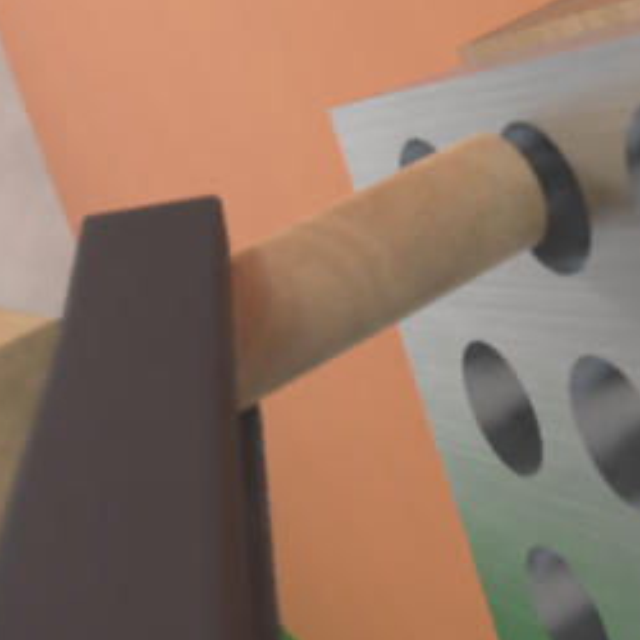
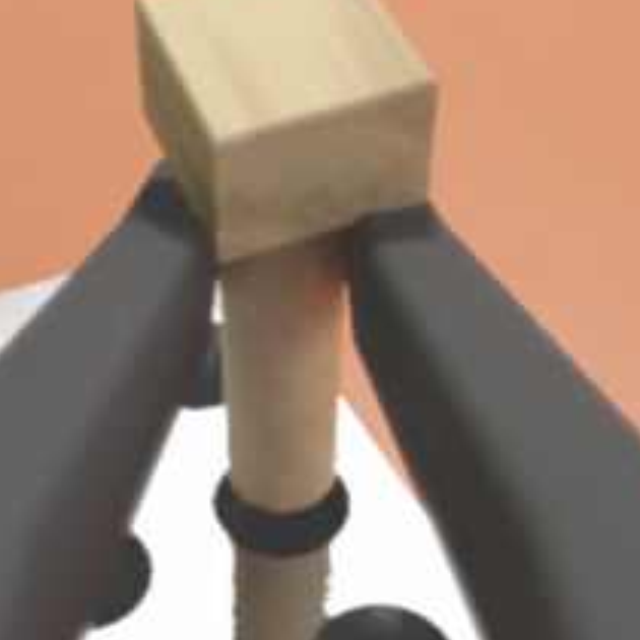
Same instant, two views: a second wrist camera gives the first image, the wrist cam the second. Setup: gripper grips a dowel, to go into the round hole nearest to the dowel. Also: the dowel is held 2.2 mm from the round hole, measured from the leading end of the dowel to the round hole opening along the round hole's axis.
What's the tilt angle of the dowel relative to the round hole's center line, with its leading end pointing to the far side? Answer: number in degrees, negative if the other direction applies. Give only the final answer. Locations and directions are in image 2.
8
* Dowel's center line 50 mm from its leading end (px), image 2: (282, 184)
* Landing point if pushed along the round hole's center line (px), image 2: (281, 476)
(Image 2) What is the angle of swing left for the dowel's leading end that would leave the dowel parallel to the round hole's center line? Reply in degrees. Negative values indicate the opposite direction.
1
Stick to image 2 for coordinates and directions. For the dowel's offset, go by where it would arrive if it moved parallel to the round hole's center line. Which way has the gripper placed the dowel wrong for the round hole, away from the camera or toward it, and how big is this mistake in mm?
Away from the camera, 4.1 mm.
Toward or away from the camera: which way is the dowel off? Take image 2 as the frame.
Away from the camera
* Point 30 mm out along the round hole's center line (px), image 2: (288, 322)
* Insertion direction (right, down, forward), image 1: [0.88, -0.25, 0.40]
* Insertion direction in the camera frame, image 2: [-0.03, 0.78, 0.63]
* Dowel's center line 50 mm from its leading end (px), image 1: (100, 402)
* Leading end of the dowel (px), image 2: (282, 464)
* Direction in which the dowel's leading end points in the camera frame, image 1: [0.81, -0.31, 0.50]
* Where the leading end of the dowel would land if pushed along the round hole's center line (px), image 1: (519, 184)
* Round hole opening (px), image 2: (281, 501)
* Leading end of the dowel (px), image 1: (502, 190)
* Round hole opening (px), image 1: (541, 198)
